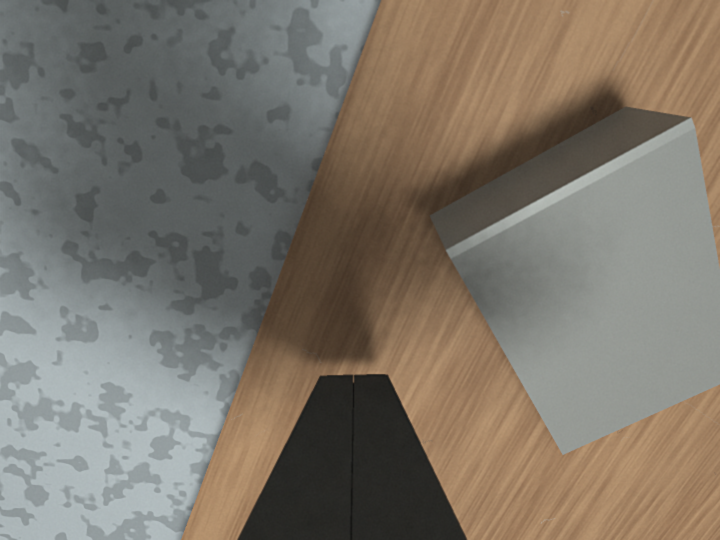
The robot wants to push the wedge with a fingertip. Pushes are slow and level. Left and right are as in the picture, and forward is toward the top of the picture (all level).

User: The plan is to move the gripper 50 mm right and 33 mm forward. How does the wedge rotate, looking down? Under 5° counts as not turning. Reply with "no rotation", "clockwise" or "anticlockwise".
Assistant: clockwise

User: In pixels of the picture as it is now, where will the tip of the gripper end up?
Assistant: (589, 250)

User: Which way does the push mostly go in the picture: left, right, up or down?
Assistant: right
